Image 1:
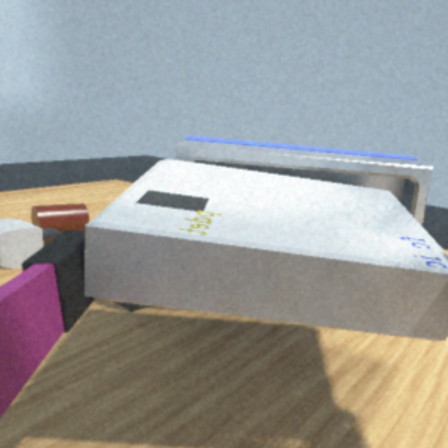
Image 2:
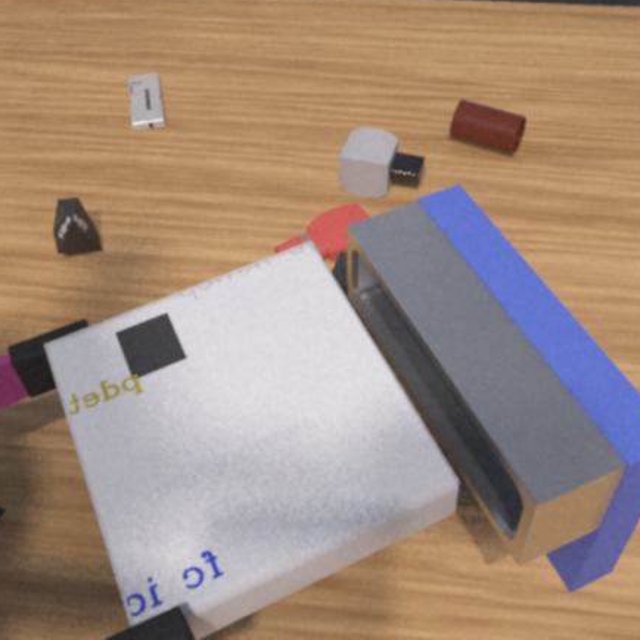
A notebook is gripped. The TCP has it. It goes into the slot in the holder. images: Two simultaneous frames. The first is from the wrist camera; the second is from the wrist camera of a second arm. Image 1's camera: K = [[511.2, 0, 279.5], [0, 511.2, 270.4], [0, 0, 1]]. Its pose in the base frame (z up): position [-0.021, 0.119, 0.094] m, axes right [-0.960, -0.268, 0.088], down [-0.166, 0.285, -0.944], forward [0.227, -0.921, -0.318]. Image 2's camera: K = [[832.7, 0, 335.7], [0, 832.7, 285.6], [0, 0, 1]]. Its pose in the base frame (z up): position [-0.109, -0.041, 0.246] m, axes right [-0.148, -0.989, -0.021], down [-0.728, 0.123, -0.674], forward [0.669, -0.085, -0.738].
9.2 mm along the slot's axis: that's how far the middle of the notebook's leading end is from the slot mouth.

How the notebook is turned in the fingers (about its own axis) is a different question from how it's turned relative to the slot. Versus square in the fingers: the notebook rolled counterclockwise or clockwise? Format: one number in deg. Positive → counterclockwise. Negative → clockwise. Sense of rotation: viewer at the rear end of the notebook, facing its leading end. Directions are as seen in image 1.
-8
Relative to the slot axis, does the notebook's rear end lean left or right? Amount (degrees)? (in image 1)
0 deg
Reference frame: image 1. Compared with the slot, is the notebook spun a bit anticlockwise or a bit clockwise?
clockwise
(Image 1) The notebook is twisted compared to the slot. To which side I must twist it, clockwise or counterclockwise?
Counterclockwise
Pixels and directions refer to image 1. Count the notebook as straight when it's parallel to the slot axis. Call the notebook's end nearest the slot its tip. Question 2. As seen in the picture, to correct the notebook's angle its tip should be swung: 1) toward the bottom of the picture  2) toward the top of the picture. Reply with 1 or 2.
1
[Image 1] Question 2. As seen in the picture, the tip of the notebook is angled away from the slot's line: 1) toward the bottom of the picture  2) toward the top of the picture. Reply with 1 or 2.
2
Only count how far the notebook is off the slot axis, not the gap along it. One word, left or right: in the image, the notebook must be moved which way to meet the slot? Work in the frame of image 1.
right
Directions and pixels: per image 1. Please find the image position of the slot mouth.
(301, 196)
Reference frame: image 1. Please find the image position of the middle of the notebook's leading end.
(275, 199)
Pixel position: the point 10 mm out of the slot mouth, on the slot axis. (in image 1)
(302, 201)
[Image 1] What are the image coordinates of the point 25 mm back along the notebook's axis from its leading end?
(275, 217)
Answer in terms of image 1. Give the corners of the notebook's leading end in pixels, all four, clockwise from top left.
(162, 160), (392, 193), (382, 236), (159, 205)
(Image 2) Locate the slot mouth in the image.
(424, 381)
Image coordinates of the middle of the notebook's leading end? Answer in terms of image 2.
(378, 366)
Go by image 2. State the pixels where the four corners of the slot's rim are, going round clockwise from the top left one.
(353, 248), (521, 498), (509, 539), (354, 296)
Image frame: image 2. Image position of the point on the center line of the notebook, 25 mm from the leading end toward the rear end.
(297, 401)
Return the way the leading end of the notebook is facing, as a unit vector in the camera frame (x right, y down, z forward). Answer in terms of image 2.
[0.90, -0.37, 0.23]
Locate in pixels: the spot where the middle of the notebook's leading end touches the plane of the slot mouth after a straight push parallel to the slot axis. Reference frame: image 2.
(407, 355)
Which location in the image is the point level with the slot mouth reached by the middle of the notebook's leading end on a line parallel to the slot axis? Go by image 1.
(275, 195)
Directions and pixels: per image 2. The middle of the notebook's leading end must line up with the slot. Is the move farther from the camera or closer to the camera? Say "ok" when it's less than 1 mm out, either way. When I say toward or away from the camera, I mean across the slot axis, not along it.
closer
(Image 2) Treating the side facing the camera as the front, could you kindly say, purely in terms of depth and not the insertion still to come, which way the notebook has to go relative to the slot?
Toward the front
